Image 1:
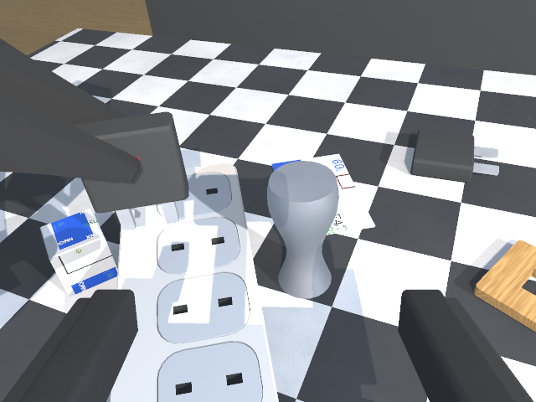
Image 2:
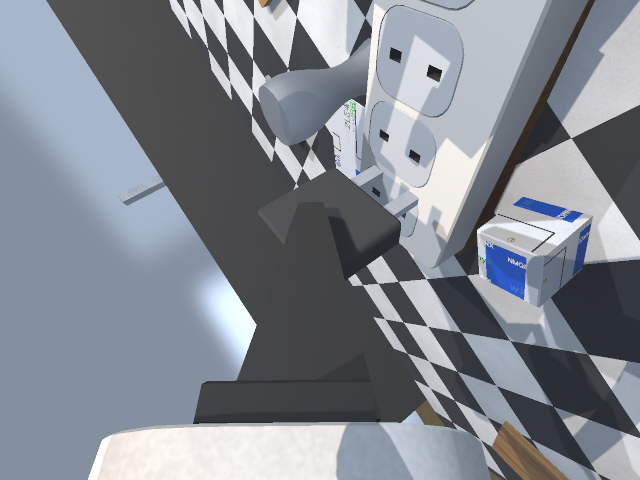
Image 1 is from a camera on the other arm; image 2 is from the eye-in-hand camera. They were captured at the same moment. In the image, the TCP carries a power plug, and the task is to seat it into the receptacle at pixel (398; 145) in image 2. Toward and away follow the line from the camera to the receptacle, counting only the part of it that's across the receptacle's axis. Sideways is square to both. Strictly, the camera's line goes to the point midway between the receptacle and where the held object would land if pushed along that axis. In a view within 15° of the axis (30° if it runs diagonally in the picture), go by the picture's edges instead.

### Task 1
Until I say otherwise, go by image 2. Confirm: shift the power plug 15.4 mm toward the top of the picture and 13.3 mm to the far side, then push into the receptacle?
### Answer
Not yet. Swing the power plug's tail end 4° toward the top of the picture and 4° to the near side, pivoting on its tip. Then make that move, and guide it straight in.
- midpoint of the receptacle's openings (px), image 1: (197, 243)
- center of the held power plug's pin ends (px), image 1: (151, 224)
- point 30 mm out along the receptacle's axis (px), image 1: (188, 206)
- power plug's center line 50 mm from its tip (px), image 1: (125, 142)
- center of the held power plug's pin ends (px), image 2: (395, 183)
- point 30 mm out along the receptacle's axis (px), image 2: (352, 168)
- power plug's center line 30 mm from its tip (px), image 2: (343, 216)
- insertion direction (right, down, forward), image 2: [0.82, -0.46, 0.35]
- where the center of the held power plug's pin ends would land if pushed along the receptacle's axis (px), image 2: (428, 165)
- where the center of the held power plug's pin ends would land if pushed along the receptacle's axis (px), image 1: (160, 249)
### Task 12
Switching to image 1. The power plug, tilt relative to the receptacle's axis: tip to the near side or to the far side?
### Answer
near side
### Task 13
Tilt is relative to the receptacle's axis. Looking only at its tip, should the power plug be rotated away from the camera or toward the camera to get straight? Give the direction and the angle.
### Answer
Away from the camera, 5°
